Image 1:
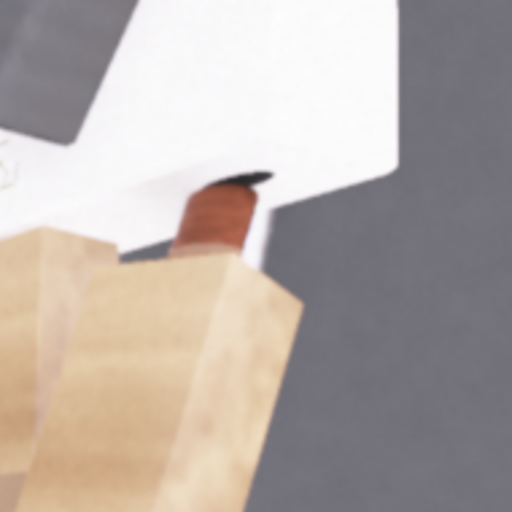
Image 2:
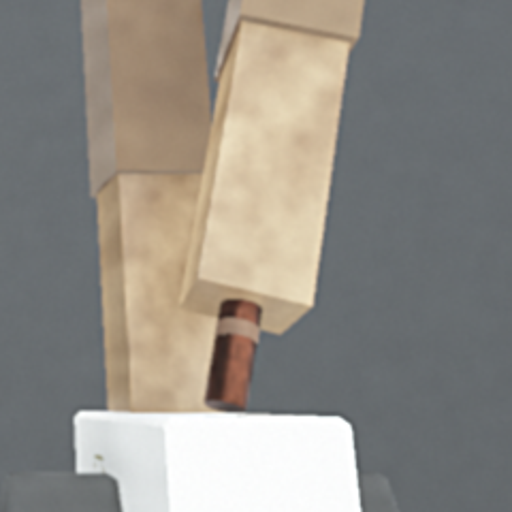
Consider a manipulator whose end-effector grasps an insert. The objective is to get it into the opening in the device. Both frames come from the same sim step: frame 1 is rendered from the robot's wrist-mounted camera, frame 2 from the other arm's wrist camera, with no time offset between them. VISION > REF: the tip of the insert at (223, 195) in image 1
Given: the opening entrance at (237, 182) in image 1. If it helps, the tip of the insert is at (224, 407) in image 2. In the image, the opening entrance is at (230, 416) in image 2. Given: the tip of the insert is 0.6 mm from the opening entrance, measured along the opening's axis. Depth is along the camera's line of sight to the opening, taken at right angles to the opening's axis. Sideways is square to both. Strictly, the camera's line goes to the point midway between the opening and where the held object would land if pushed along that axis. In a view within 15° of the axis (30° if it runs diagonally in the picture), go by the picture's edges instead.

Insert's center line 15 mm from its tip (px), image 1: (163, 388)
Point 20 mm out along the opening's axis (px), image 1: (233, 464)
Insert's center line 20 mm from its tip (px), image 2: (267, 141)
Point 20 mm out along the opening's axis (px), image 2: (207, 131)
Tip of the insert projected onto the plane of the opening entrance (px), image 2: (225, 416)
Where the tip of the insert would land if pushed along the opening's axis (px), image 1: (223, 187)
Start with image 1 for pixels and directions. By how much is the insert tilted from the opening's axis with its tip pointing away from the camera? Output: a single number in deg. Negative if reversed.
8
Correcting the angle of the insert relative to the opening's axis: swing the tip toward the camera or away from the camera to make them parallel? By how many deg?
8 degrees toward
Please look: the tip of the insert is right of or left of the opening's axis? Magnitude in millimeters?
0.9 mm left
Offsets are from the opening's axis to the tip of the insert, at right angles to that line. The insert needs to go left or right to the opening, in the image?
Right
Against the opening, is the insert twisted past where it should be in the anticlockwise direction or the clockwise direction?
clockwise
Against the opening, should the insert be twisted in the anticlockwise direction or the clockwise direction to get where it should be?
anticlockwise
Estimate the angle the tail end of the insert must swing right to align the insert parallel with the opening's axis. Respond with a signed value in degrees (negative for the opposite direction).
14
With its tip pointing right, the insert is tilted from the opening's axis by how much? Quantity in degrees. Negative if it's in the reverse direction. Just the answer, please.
14
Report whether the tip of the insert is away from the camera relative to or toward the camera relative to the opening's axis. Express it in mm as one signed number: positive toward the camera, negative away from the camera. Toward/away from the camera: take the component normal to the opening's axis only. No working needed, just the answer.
-0.9
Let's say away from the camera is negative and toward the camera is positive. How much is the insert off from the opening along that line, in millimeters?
-0.9 mm
